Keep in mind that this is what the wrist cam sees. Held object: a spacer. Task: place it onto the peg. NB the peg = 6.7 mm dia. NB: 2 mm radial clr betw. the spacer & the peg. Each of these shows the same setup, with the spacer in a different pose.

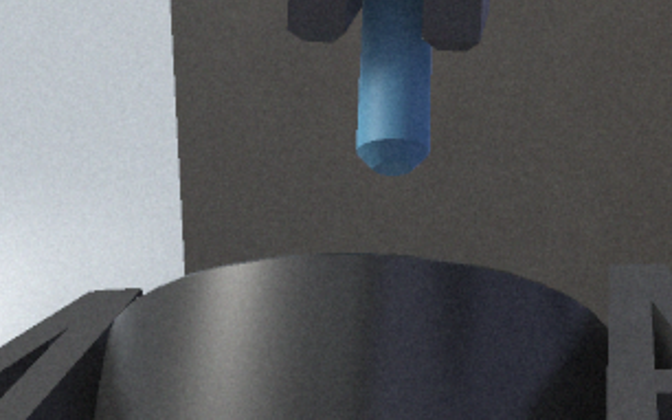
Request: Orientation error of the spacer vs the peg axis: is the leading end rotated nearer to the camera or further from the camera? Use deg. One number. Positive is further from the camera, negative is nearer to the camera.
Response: 4.8
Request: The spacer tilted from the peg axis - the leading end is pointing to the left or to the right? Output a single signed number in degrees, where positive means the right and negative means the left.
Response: 1.6
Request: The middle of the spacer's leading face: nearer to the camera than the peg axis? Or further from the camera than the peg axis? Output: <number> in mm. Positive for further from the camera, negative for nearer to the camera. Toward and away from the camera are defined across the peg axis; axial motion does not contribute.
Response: -9.8
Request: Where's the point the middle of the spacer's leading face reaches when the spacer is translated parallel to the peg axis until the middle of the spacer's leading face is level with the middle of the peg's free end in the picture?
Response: (372,127)

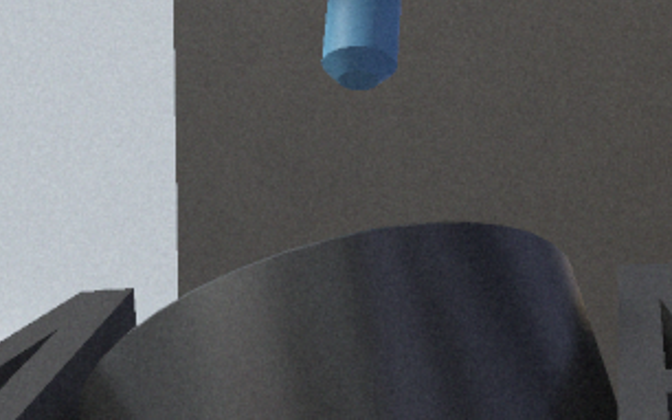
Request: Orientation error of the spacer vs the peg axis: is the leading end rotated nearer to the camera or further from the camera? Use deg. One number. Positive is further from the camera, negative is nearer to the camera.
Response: 3.8
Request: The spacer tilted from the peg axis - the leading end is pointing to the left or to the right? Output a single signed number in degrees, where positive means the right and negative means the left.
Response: -16.1
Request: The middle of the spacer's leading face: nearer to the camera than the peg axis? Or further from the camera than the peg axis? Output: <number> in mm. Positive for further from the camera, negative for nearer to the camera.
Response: 0.2
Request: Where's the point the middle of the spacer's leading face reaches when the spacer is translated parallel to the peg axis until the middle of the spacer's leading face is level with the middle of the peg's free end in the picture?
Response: (357,81)

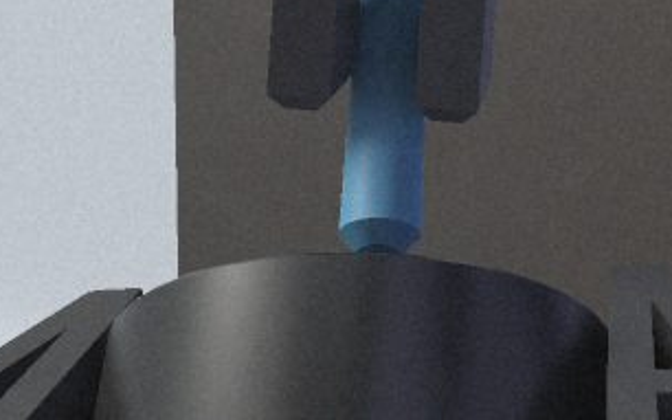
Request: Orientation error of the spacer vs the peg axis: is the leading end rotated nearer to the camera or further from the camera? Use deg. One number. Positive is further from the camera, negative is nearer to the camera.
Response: 0.0
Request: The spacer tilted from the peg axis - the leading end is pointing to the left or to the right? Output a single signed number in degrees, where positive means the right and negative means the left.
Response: 0.0
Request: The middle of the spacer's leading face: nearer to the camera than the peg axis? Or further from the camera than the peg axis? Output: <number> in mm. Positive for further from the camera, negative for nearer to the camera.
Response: -0.1
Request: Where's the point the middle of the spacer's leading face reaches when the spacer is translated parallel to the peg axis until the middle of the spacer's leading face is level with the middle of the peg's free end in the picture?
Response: (371,252)

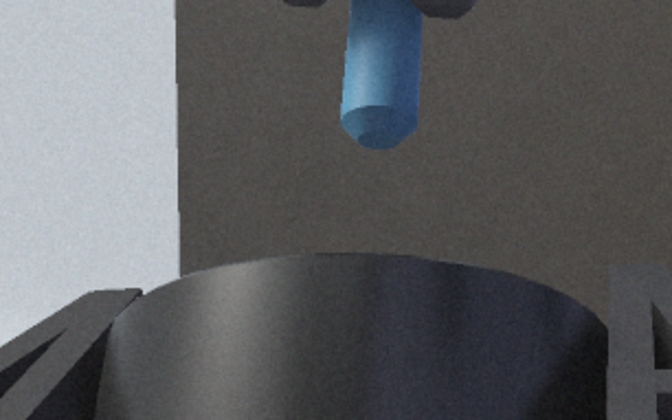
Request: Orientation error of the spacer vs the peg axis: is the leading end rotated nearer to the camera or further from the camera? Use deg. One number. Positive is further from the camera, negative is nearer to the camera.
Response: 0.0
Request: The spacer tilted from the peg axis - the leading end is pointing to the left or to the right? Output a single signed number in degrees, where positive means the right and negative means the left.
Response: 0.0
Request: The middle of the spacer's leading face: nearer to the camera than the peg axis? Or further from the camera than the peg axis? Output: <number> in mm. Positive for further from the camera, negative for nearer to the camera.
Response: 0.0
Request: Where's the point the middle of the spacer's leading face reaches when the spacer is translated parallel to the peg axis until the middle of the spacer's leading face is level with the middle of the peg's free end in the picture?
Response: (378,140)

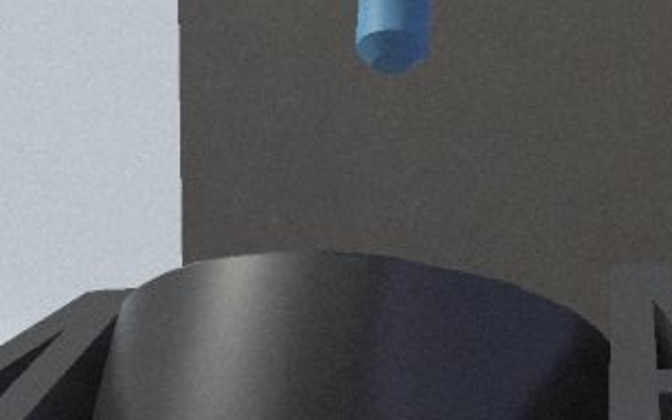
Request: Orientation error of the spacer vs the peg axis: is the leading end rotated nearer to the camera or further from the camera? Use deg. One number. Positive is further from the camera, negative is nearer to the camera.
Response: -1.1
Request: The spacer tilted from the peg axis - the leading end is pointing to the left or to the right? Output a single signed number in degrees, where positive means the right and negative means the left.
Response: 4.3
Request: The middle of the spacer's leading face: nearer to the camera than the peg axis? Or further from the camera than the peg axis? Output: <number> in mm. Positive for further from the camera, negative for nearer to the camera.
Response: -2.1
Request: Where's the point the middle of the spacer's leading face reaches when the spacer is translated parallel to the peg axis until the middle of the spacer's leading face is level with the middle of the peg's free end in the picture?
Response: (389,52)

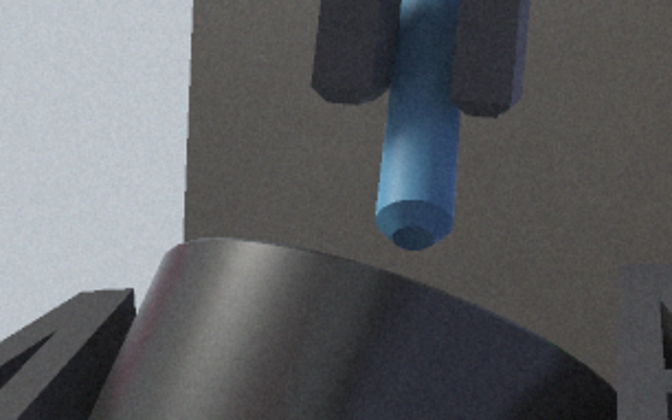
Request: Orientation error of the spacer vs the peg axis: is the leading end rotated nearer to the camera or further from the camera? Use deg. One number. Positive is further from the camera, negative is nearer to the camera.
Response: -15.0
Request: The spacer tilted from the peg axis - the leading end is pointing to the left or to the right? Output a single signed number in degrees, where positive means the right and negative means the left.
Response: 14.8
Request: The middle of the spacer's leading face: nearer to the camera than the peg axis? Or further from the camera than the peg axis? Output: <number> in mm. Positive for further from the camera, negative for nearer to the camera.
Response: -1.9
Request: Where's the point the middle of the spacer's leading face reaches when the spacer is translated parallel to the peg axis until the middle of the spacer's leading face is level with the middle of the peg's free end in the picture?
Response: (406,225)
